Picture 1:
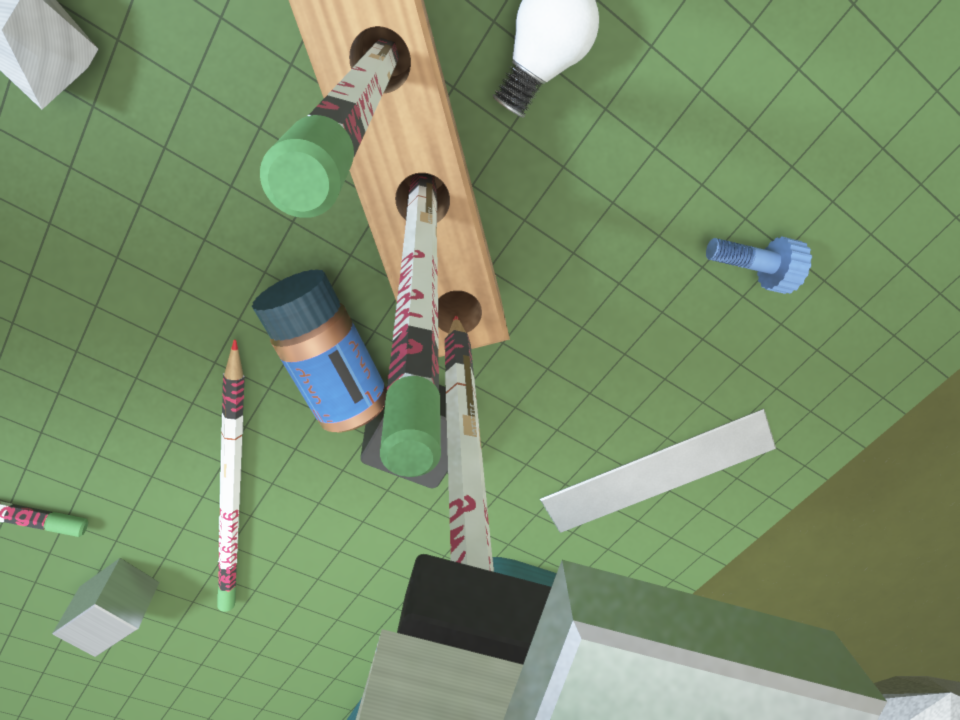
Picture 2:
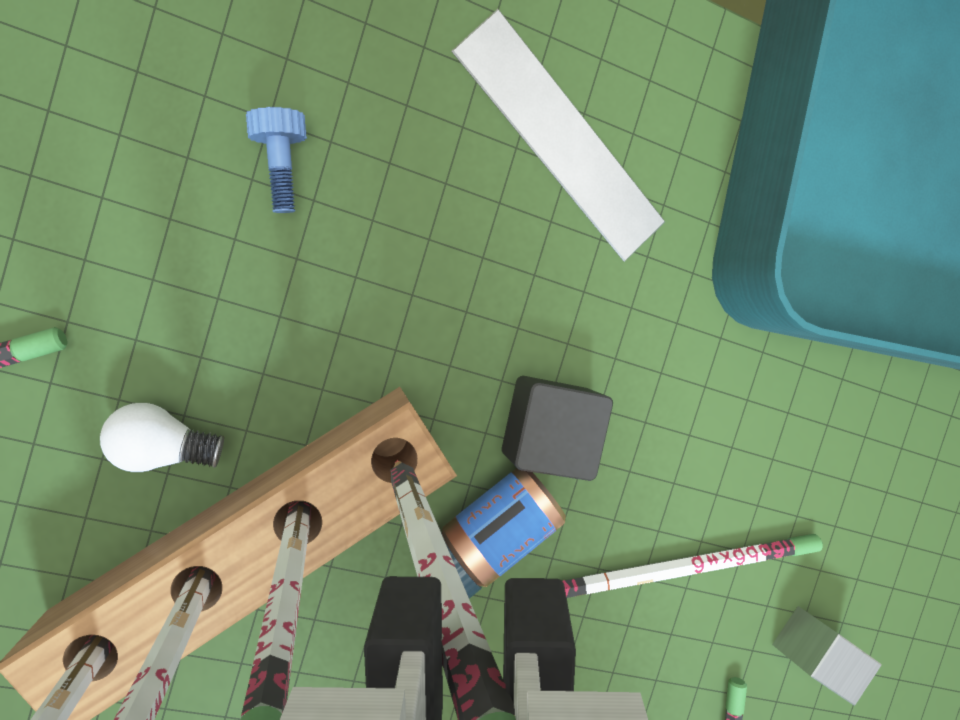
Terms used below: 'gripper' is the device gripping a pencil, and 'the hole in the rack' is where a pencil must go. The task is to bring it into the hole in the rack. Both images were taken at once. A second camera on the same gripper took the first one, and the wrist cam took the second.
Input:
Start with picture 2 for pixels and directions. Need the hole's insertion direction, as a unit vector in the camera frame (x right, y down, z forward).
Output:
[-0.22, -0.11, 0.97]

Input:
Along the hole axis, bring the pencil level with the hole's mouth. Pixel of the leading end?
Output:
(397, 460)

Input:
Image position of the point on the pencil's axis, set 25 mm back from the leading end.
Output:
(405, 483)

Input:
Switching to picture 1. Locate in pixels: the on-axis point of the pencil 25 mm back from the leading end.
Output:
(458, 357)

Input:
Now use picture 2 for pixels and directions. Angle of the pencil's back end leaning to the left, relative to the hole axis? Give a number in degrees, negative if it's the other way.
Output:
0

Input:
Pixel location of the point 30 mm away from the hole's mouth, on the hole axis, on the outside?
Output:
(403, 487)

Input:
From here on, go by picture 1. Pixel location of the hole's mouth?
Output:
(457, 313)

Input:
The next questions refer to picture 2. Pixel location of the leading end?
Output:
(397, 461)

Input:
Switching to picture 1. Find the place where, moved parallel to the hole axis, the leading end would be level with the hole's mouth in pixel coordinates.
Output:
(456, 315)

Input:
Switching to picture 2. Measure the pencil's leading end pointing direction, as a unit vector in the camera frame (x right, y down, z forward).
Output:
[-0.22, -0.11, 0.97]

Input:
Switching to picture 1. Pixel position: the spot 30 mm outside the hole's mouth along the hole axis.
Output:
(460, 361)

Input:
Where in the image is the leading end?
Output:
(456, 317)

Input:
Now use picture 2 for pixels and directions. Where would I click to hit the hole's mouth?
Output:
(394, 460)

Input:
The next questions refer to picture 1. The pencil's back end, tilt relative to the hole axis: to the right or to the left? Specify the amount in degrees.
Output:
0°

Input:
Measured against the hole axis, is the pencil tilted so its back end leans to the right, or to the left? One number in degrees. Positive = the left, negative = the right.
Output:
0
